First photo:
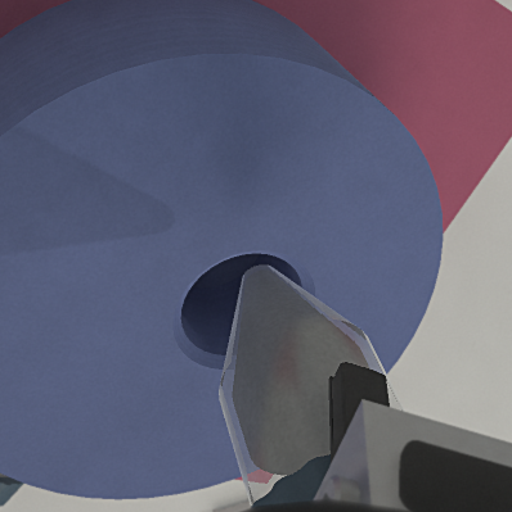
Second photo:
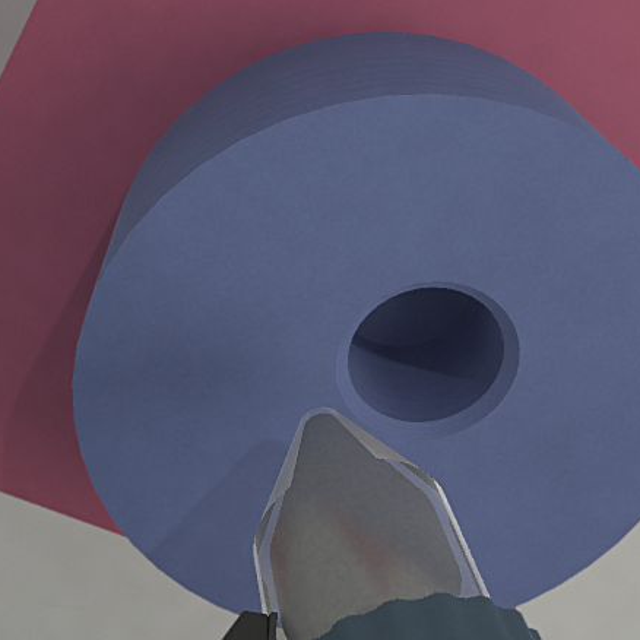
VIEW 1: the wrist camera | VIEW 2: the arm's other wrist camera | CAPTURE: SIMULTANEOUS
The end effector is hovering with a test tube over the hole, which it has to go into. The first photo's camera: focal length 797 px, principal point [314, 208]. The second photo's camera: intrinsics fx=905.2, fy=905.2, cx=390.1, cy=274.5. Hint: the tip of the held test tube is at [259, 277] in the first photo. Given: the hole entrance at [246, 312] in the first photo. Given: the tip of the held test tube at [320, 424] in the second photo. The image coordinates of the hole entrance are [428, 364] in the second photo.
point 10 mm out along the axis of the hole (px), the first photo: [262, 345]
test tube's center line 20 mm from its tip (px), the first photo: [294, 367]
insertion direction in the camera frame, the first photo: [-0.36, -0.51, 0.78]
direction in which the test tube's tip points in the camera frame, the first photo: [-0.32, -0.61, 0.72]
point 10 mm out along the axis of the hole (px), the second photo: [440, 401]
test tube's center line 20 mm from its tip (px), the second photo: [350, 526]
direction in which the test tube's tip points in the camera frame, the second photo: [-0.25, -0.48, 0.84]
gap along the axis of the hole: 12.1 mm
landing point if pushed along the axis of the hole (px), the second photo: [315, 376]
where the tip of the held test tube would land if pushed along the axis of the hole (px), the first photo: [238, 239]

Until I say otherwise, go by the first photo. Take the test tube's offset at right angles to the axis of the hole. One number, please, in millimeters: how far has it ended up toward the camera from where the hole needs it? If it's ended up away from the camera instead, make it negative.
+16.8 mm

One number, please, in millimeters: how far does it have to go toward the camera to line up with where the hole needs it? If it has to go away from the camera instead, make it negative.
-16.8 mm

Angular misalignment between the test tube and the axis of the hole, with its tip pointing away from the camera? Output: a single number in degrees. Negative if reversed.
-6

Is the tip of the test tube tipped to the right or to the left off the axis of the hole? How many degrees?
right, 5°

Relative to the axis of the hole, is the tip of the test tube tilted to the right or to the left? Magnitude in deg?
right, 5°

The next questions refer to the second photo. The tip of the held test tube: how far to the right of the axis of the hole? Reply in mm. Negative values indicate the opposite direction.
-17.3
